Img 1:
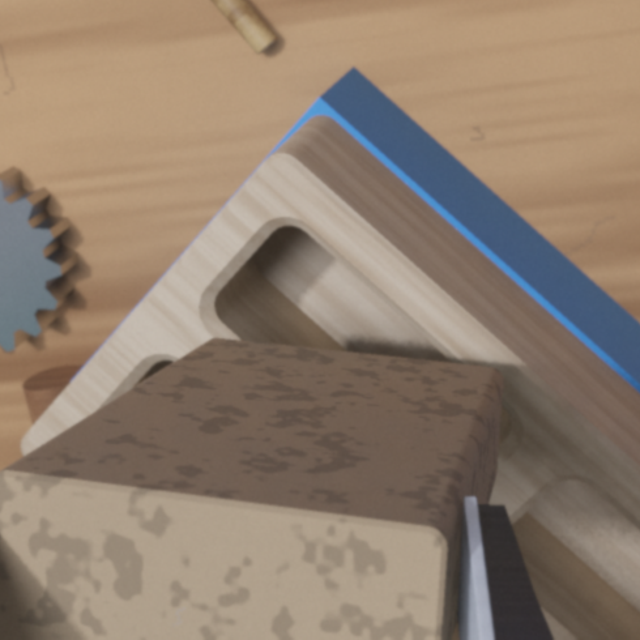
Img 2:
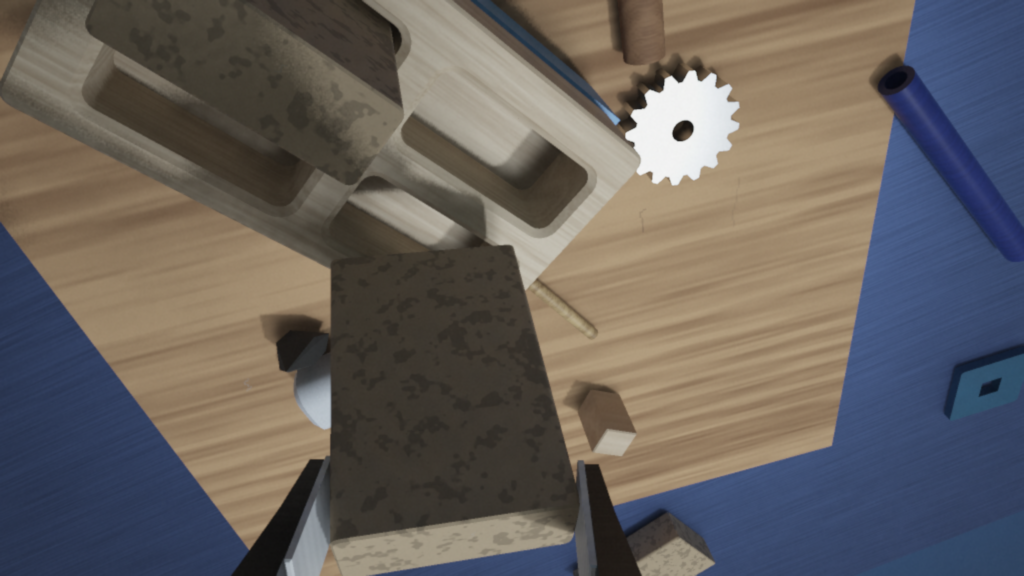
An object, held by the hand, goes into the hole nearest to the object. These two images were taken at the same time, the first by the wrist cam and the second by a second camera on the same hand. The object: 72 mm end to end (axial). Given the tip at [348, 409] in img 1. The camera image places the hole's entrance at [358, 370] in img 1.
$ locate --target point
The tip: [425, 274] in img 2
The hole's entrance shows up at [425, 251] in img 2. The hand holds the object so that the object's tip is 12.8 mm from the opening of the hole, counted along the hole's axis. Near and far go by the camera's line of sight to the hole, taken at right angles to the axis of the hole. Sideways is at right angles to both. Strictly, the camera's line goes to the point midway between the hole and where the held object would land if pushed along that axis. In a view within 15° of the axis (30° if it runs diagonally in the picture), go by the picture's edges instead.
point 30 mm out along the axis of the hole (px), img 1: [316, 457]
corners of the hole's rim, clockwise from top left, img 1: [284, 218], [521, 430], [429, 515], [200, 311]
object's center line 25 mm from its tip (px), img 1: [311, 455]
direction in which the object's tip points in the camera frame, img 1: [0.20, -0.06, 0.98]
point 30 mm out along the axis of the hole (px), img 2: [435, 316]
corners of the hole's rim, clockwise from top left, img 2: [369, 173], [518, 264], [471, 315], [322, 236]
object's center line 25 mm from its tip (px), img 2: [435, 350]
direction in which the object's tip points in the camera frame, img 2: [-0.18, -0.73, 0.66]
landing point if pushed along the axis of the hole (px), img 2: [421, 248]
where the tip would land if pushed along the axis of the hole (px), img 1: [364, 375]

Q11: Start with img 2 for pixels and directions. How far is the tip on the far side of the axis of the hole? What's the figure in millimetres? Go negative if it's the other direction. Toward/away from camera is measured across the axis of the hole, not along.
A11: -0.8

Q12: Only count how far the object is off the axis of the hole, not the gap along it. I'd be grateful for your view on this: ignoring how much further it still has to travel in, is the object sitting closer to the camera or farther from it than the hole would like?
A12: closer

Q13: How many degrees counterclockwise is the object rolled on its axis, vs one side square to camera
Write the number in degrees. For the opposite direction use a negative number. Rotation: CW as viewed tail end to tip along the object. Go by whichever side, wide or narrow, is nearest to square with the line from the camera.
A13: -3

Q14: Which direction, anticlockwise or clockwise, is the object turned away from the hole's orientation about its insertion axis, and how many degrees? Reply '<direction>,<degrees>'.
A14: anticlockwise,39

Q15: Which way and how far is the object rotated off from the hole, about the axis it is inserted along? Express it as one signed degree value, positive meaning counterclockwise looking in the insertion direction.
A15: +39°

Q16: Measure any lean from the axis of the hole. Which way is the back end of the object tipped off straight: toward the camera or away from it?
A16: The back end is tipped away from the camera.

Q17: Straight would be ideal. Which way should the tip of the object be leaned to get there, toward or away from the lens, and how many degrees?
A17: Away from the lens, 12°

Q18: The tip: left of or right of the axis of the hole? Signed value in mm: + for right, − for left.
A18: -0.9

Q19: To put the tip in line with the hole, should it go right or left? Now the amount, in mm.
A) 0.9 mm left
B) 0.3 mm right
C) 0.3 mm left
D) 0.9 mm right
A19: D
